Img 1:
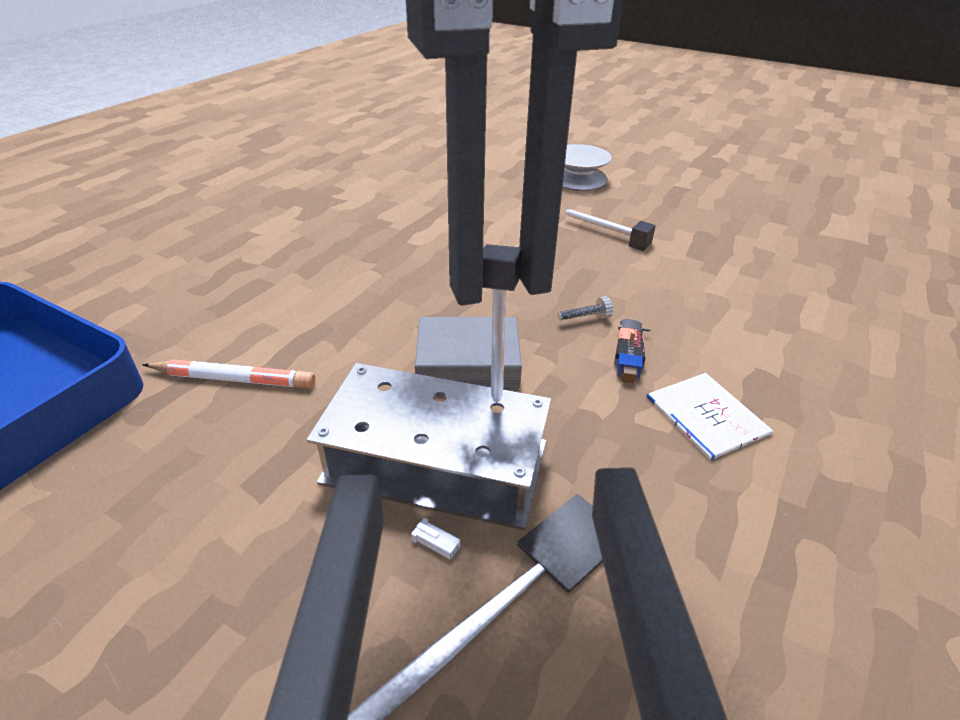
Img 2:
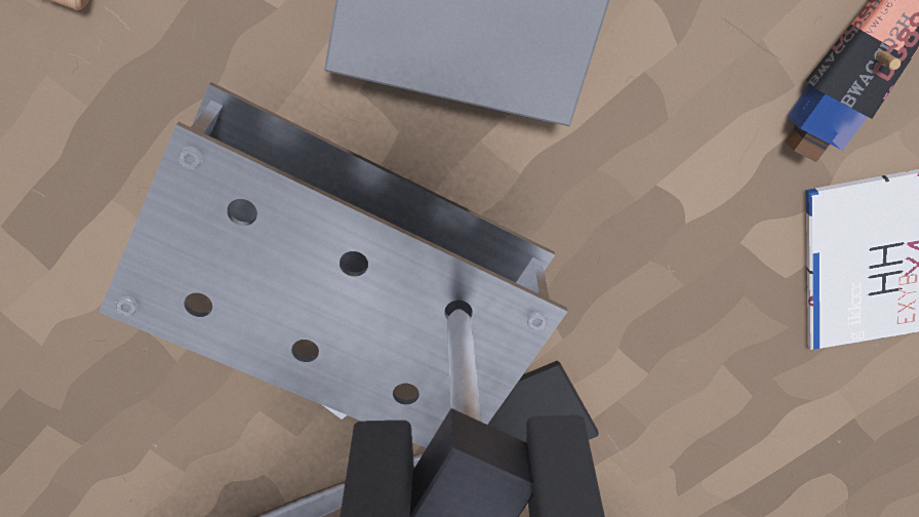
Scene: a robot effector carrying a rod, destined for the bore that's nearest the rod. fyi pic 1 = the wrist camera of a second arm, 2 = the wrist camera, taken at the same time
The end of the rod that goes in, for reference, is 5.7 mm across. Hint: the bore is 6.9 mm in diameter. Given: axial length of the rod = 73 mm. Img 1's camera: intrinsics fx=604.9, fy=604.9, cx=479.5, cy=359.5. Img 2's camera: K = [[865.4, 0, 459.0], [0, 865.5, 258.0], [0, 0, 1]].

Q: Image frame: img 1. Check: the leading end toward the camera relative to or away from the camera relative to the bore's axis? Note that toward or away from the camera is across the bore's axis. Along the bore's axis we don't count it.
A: away

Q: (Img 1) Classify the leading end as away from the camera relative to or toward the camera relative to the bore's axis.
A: away

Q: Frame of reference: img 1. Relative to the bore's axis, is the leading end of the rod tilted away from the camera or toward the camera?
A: toward

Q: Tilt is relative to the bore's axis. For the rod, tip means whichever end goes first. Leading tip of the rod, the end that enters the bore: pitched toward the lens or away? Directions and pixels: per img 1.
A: Toward the lens

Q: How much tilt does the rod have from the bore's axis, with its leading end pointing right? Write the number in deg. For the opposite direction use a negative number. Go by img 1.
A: +1.1

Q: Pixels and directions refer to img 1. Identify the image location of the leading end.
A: (496, 400)

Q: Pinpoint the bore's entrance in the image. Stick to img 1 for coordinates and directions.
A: (497, 407)

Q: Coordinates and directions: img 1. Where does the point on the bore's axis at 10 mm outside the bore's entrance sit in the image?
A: (498, 392)

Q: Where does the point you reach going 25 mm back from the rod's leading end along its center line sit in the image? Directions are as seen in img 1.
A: (497, 354)

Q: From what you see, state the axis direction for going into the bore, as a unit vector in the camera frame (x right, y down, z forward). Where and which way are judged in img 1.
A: [-0.02, 0.77, 0.64]

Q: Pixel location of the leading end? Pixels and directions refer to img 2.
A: (458, 316)

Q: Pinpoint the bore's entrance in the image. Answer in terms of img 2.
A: (458, 312)

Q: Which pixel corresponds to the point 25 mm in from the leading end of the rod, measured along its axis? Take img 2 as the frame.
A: (462, 364)

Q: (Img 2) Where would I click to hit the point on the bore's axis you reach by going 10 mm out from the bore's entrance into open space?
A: (458, 334)

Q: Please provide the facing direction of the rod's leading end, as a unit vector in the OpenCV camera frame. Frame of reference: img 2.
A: [-0.03, -0.35, 0.94]

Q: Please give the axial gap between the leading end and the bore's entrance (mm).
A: 3.8

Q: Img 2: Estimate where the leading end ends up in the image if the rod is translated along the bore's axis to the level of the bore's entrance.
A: (458, 307)

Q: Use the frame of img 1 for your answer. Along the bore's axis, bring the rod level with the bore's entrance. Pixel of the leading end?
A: (496, 405)
